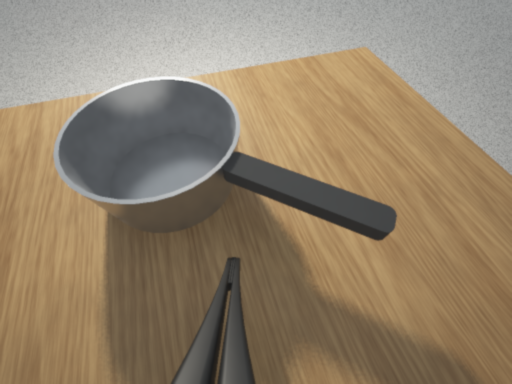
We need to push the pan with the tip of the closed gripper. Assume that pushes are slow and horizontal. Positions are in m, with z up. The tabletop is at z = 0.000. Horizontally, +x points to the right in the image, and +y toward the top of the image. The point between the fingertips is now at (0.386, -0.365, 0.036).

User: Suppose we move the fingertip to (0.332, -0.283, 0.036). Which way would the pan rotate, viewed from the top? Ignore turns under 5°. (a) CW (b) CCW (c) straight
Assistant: c

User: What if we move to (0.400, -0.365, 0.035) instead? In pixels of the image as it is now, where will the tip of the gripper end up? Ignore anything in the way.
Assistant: (254, 261)

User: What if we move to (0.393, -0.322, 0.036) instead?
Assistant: (245, 208)

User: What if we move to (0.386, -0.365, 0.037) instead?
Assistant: (233, 260)

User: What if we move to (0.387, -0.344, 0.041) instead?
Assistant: (236, 230)
